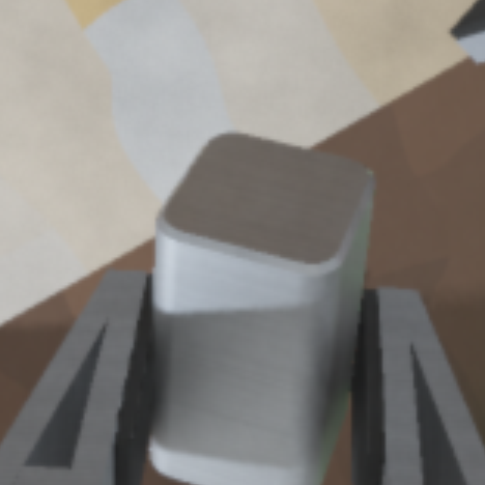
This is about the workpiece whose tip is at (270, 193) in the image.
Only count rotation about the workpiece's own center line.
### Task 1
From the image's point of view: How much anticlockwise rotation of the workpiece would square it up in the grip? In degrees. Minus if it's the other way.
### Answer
15.8
